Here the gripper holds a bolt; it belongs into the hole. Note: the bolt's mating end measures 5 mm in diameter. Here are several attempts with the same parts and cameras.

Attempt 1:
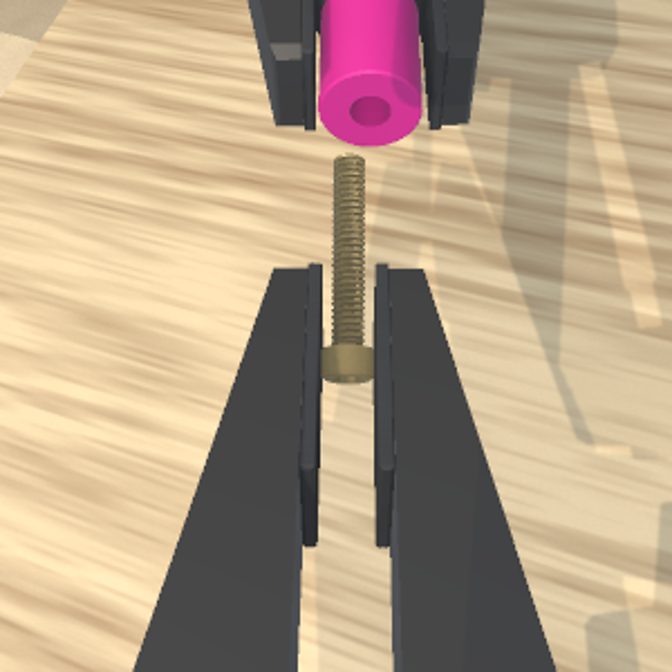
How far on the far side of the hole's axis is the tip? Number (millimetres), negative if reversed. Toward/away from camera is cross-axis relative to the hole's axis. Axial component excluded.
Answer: -0.2

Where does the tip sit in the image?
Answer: (349, 159)

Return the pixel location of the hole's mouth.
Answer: (370, 111)

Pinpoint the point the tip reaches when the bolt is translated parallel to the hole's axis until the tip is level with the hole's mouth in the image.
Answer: (349, 110)

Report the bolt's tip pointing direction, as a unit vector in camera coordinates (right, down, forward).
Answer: [0.00, -0.97, 0.25]

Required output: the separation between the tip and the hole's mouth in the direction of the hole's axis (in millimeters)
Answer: 10.5 mm

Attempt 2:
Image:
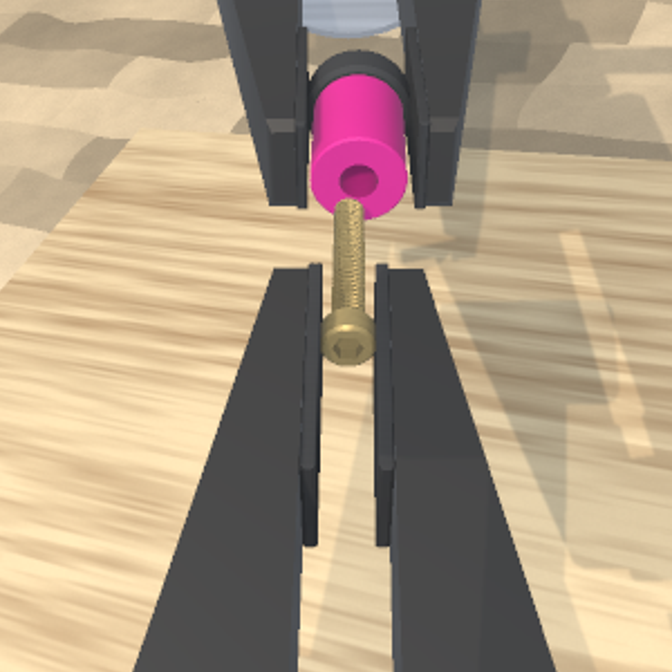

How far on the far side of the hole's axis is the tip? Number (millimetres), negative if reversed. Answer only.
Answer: 0.5

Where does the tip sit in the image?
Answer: (349, 210)

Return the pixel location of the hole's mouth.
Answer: (358, 181)

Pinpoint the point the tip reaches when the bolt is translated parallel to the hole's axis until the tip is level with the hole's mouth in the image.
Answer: (349, 183)

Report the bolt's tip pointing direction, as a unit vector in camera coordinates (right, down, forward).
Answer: [0.00, -0.66, 0.75]

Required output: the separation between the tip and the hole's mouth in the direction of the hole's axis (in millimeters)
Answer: 7.9 mm

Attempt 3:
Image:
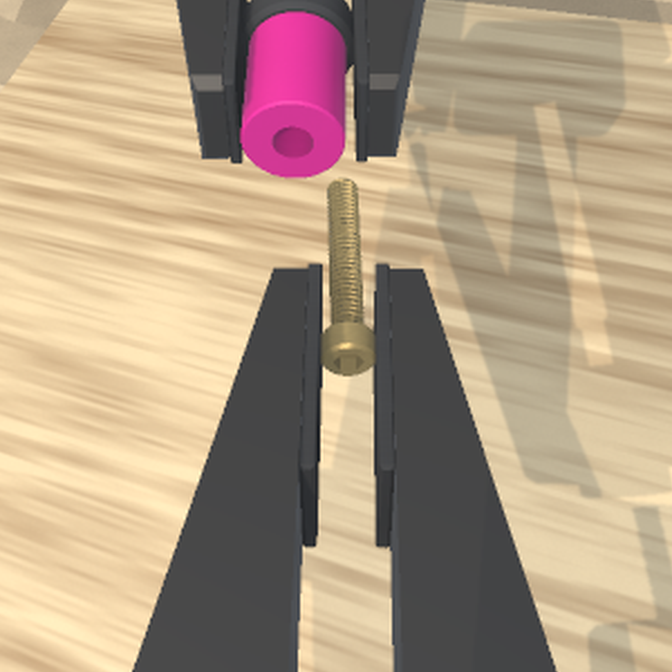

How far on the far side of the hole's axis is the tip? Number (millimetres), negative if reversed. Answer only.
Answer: 5.5

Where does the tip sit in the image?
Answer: (342, 188)

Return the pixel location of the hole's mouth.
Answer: (292, 142)

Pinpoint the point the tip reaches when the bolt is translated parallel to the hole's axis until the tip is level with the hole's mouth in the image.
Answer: (342, 169)

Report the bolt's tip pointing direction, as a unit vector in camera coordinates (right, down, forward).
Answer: [-0.03, -0.80, 0.59]

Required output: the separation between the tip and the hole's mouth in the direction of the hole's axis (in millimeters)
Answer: 4.1 mm

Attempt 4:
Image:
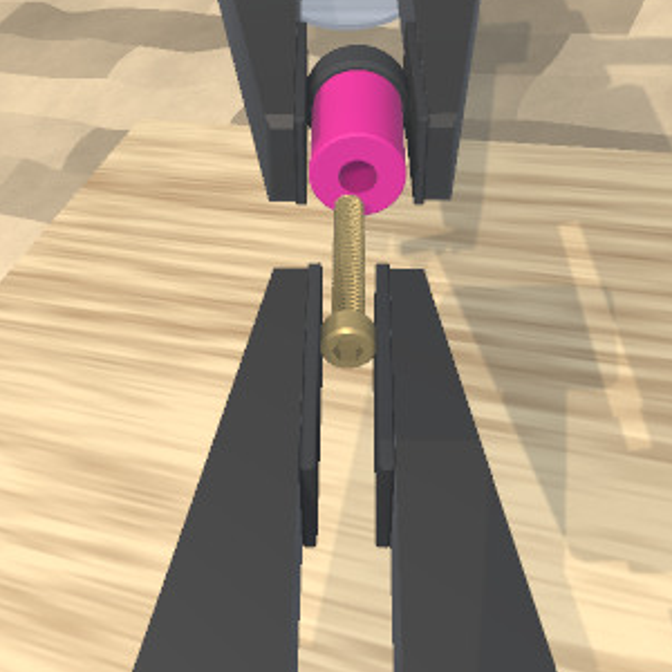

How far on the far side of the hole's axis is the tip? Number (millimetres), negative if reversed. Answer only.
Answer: -0.2

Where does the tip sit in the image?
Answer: (349, 206)

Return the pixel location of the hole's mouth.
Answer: (357, 177)

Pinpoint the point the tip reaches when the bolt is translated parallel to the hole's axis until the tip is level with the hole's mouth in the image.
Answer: (349, 176)

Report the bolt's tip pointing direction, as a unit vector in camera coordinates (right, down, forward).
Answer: [0.00, -0.69, 0.73]

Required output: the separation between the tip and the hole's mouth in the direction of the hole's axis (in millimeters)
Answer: 8.8 mm
